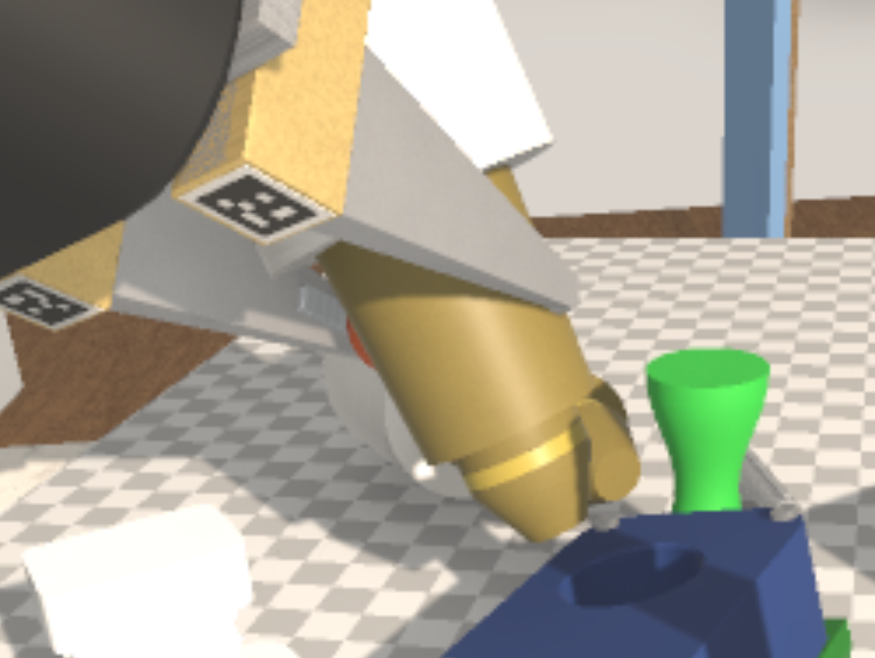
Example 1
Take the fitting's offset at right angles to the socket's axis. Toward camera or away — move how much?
7.4 mm toward the camera.
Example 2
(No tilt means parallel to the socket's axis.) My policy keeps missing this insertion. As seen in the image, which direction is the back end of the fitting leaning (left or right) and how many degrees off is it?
Left, 9.7 degrees
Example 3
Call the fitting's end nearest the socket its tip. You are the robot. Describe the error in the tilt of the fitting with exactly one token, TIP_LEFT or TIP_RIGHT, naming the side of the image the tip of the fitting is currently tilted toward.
TIP_RIGHT
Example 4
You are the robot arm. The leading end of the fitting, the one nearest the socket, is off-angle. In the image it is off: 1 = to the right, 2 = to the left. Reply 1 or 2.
1
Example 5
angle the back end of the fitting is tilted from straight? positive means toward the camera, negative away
-6.9°
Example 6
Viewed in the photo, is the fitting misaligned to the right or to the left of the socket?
Left
